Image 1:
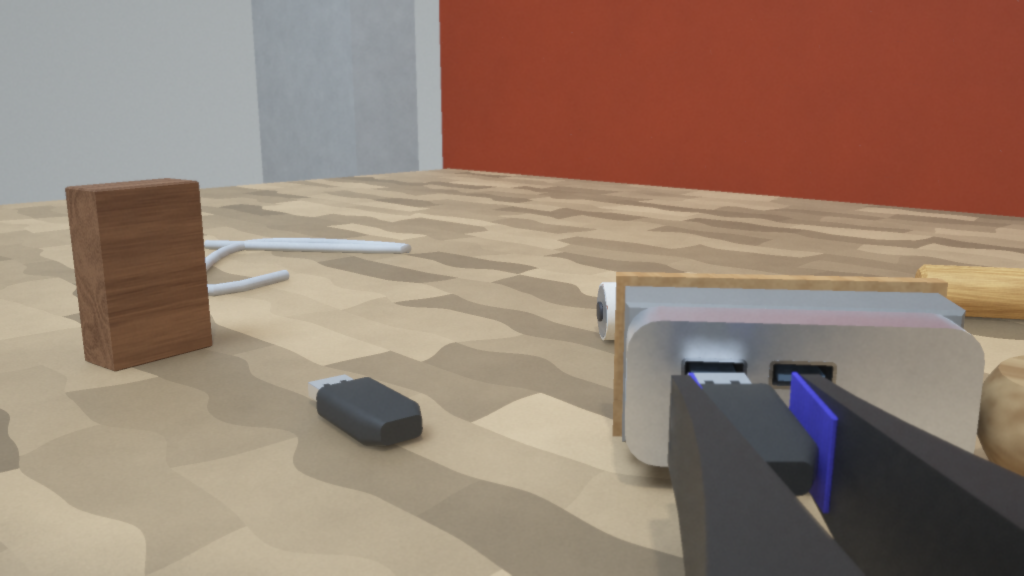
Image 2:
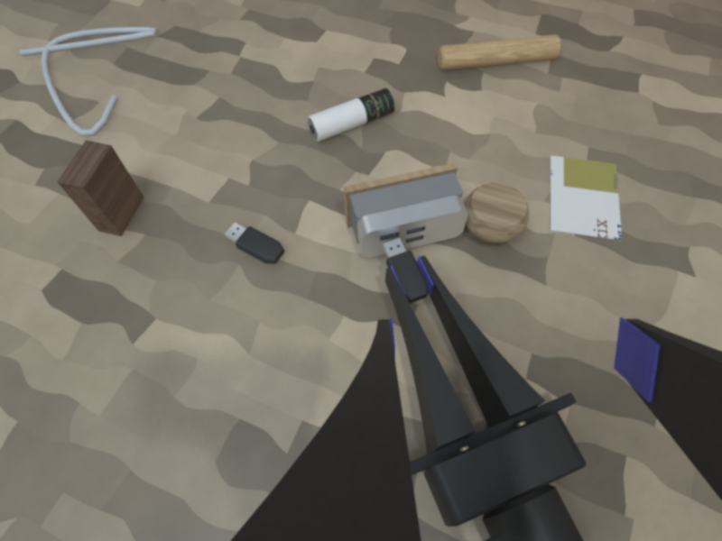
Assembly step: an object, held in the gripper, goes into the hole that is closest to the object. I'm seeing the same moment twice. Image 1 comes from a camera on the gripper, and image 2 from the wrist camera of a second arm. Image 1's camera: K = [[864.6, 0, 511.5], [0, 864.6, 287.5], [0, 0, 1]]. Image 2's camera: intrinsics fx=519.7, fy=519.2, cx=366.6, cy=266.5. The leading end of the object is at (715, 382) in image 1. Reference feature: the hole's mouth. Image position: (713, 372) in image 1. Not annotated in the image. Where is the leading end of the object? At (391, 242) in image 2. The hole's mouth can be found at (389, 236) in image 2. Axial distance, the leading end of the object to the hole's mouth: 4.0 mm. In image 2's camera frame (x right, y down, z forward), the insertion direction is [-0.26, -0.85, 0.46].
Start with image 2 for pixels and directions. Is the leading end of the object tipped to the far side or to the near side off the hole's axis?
near side

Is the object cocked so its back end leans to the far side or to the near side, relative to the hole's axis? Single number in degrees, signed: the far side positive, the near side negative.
3.3

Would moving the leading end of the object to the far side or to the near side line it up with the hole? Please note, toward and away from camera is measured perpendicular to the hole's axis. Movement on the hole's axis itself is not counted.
near side

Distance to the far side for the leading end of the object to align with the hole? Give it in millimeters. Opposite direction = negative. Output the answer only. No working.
-0.9

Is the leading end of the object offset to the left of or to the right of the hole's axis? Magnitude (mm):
0.2 mm left

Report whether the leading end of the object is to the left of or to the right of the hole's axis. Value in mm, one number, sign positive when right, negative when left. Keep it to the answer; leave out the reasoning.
-0.2

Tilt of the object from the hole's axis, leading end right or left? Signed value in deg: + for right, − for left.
-6.1

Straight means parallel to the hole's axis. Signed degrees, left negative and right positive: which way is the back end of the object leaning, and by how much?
+6.1°

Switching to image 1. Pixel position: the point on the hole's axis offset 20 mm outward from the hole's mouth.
(724, 404)

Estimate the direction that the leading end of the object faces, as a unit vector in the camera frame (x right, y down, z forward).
[0.01, -0.25, 0.97]

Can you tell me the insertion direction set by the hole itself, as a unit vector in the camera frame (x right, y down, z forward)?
[0.13, -0.22, 0.97]

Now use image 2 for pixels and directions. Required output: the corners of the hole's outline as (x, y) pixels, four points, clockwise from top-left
(380, 236), (398, 232), (398, 236), (380, 240)

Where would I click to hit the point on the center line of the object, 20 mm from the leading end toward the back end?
(403, 266)

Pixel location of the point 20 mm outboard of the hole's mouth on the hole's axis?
(398, 261)

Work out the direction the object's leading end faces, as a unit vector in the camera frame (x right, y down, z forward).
[-0.37, -0.83, 0.42]

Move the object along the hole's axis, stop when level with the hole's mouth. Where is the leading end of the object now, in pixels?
(389, 237)

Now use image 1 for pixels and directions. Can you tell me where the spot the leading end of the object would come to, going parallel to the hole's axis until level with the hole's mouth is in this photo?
(713, 376)

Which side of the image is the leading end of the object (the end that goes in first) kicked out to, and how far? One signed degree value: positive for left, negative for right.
5.7°
